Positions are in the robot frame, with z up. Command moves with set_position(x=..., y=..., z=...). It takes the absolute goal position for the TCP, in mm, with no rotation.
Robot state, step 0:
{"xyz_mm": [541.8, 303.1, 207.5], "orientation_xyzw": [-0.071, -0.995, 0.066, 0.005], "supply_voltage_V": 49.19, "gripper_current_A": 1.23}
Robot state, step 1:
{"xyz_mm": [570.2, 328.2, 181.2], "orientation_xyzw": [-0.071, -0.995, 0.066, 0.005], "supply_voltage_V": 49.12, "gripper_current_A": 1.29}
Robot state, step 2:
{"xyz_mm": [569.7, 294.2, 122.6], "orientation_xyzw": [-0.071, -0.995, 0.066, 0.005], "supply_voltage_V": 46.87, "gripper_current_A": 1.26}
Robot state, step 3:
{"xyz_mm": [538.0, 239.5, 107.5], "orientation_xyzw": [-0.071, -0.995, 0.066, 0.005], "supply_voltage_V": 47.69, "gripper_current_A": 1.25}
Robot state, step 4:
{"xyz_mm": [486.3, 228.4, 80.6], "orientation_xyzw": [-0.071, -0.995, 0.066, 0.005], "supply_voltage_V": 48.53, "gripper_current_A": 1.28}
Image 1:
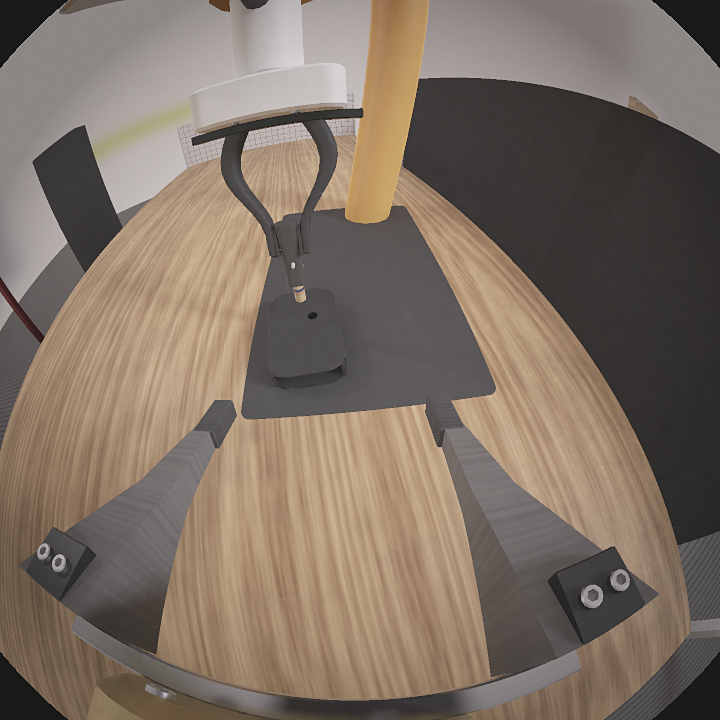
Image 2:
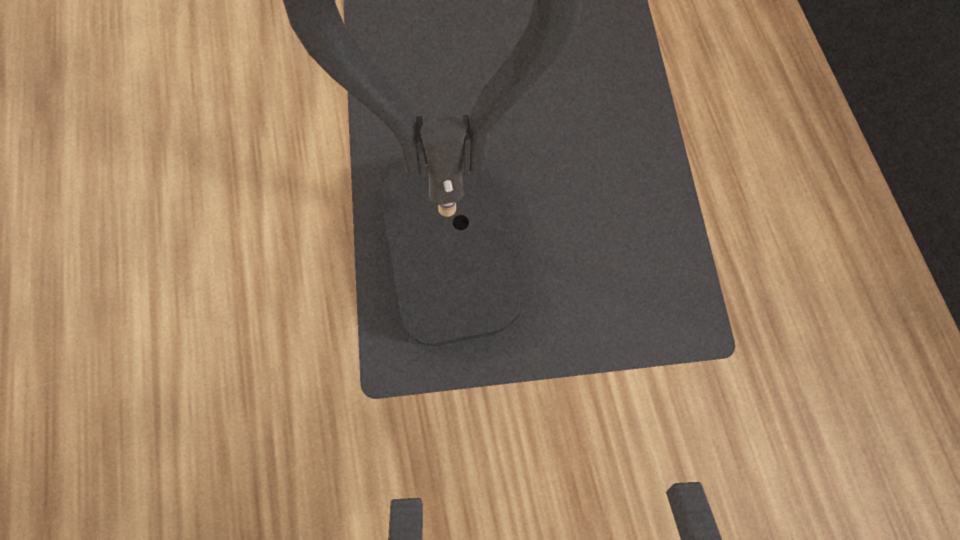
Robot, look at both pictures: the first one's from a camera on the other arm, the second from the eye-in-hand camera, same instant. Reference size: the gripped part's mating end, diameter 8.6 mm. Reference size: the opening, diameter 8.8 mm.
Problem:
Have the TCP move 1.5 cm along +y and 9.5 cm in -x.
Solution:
set_position(x=391.3, y=243.4, z=80.6)
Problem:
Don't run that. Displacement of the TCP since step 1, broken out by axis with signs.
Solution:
[-83.9, -99.8, -100.6]
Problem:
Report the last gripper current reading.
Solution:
1.28 A
